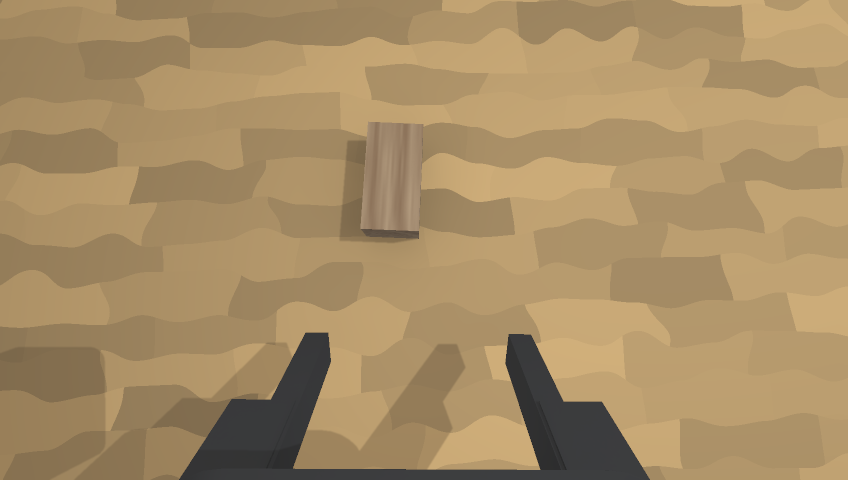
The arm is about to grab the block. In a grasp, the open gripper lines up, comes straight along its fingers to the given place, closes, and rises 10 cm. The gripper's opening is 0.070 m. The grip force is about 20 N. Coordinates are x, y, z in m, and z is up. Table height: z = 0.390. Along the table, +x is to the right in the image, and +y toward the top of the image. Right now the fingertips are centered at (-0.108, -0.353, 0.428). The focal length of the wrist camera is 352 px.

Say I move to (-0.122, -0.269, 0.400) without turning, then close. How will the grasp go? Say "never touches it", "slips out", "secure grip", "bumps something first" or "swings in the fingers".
secure grip

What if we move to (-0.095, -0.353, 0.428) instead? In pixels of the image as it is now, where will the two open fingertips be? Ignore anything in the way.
(362, 345) and (538, 347)

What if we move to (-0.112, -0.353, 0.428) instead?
(321, 345) and (498, 347)

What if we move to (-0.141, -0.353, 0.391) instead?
(283, 336) and (423, 337)

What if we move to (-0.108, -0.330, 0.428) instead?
(332, 289) and (504, 291)

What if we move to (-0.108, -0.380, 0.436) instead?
(321, 427) and (514, 428)
